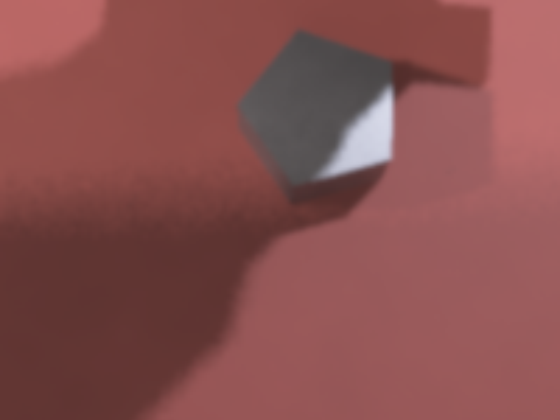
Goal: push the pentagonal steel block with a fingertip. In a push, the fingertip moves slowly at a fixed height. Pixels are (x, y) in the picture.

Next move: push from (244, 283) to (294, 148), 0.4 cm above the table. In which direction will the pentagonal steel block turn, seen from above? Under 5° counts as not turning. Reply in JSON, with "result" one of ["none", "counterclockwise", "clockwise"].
{"result": "none"}
